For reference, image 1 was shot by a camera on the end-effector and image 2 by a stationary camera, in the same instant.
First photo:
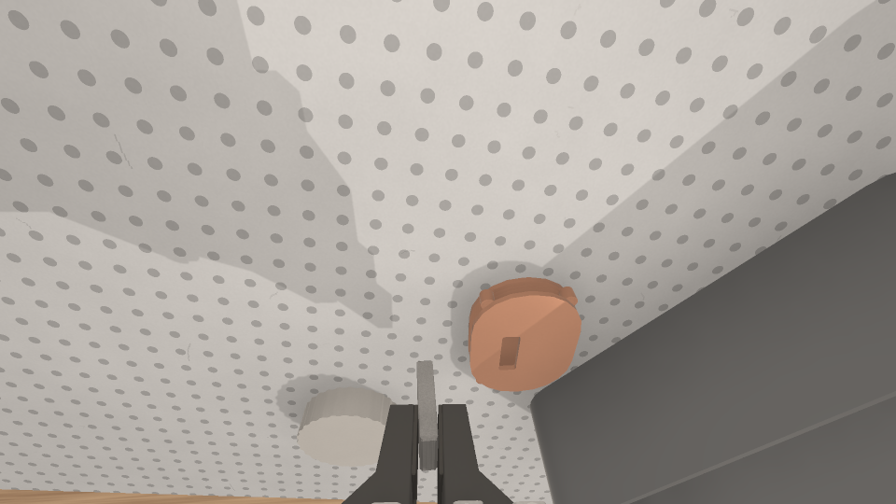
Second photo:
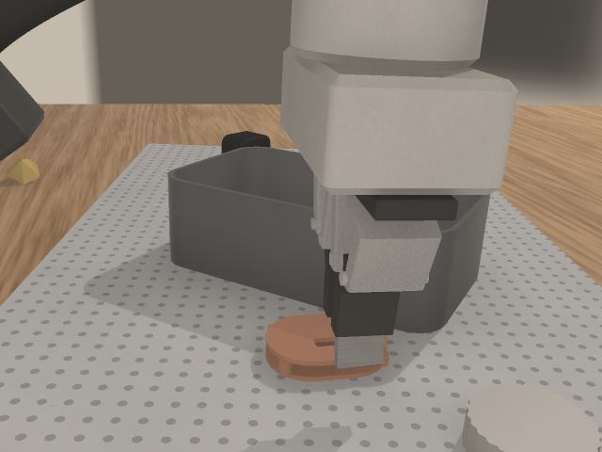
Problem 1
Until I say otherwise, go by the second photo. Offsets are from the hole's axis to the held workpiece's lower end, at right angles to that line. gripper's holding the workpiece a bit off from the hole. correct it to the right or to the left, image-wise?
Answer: to the left
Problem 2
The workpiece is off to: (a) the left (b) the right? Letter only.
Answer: b
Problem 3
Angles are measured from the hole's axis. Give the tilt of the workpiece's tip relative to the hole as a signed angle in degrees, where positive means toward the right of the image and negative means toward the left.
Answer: +3°
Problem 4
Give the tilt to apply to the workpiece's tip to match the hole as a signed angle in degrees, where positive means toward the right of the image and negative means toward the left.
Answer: -3°
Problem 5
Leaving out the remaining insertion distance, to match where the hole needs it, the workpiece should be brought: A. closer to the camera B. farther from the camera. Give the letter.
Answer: B
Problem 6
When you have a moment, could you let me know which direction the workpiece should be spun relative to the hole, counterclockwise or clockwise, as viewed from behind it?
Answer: Counterclockwise
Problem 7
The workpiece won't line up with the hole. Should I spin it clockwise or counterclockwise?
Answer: Spin it 2° counterclockwise.
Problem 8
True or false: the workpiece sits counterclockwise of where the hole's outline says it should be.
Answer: False.
